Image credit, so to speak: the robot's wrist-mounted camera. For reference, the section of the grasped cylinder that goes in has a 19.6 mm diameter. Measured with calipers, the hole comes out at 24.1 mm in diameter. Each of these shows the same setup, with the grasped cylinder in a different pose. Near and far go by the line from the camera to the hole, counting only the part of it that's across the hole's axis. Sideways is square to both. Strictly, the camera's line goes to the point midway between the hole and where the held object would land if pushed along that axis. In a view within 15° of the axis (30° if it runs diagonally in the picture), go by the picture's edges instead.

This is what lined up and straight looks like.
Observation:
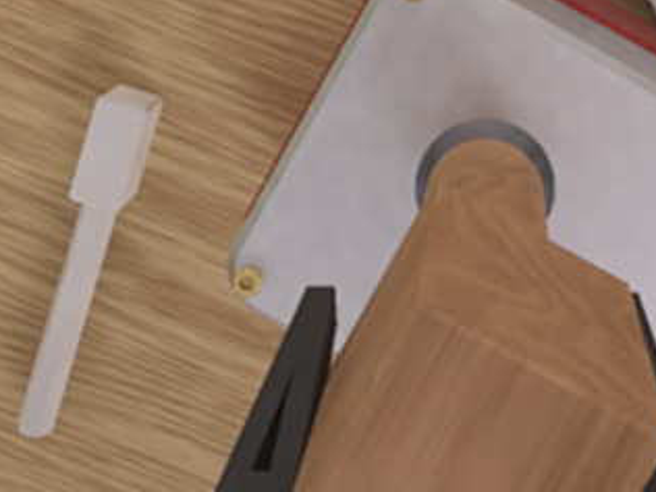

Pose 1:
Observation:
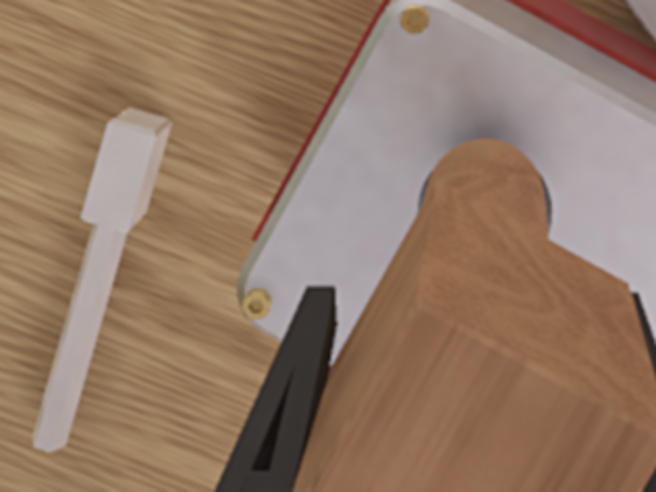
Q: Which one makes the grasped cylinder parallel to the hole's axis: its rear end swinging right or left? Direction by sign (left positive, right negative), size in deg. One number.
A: 0
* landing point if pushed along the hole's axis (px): (485, 175)

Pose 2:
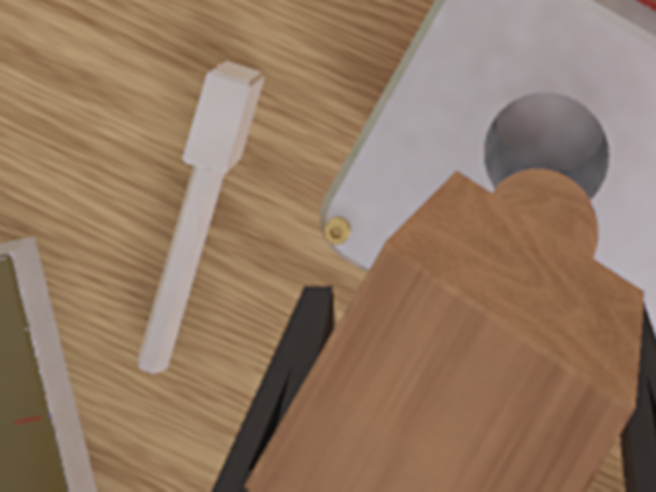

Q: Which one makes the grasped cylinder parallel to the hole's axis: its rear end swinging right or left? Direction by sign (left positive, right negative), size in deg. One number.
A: -5

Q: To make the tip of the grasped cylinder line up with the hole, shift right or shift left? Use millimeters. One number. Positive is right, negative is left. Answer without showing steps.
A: -0.6
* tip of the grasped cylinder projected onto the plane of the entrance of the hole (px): (546, 177)

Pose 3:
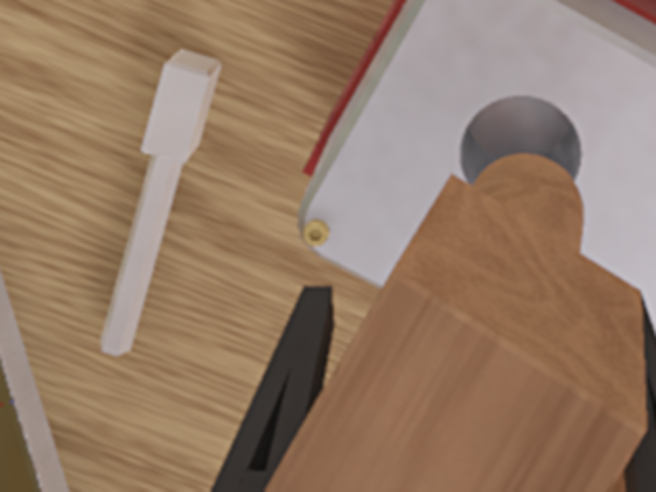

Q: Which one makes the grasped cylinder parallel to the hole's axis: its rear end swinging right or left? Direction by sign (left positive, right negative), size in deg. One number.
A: -7

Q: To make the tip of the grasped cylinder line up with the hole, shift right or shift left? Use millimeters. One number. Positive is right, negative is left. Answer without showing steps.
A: -0.3
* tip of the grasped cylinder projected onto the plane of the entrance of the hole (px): (521, 142)

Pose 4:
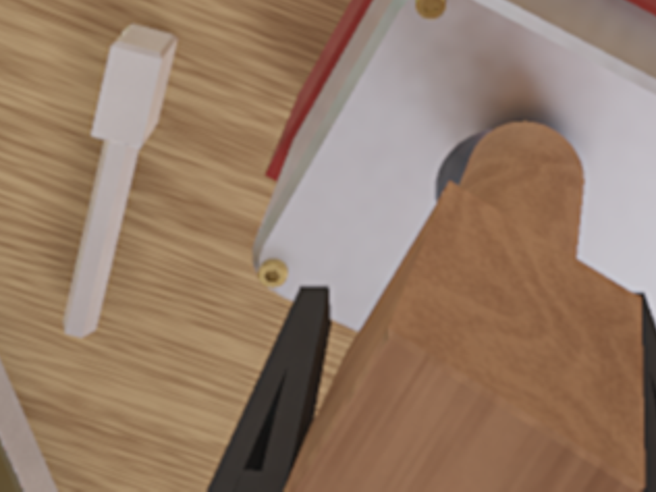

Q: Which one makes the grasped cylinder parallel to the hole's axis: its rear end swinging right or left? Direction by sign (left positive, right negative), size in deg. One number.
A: -7

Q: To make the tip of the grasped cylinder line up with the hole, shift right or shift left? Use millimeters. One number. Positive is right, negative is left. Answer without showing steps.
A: -3.5
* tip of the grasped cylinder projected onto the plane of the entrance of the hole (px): (525, 166)

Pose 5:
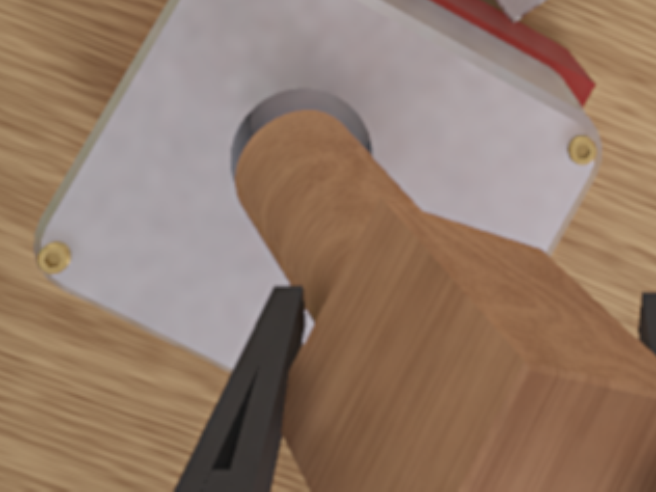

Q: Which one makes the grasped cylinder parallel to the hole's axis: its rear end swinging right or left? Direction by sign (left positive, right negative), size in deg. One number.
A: +27
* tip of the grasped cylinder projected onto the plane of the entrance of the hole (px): (302, 144)

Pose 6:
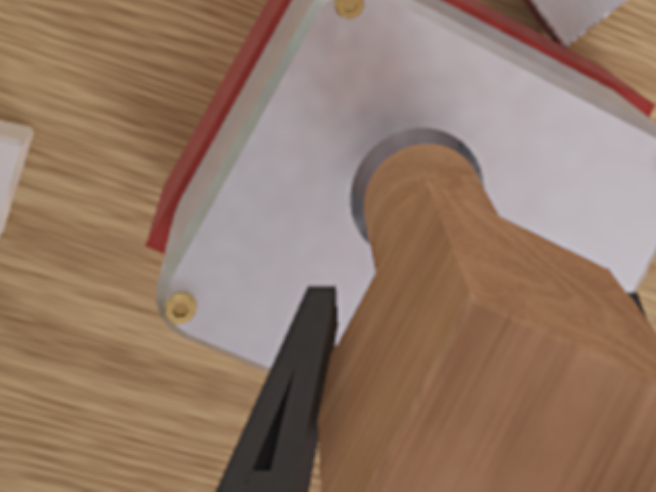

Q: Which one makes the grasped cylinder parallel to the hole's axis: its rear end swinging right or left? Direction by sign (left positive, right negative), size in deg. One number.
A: -1
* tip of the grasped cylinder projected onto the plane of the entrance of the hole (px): (413, 177)

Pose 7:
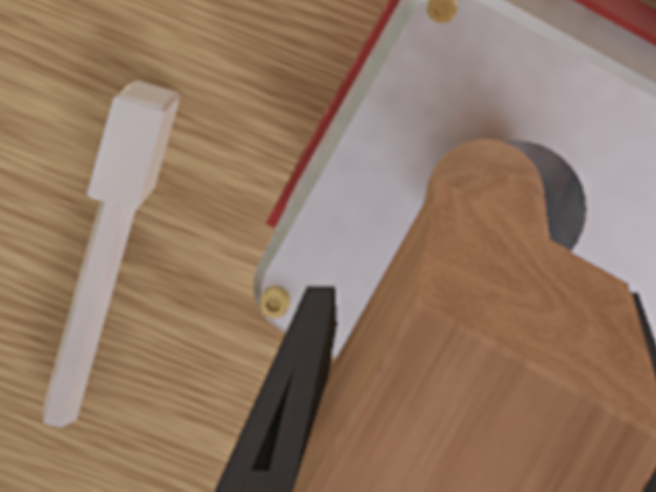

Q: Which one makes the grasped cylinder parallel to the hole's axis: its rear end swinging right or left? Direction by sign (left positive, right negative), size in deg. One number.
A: 0

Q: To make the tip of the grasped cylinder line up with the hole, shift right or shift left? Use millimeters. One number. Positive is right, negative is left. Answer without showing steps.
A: +5.0
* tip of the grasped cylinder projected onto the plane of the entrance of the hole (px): (484, 195)
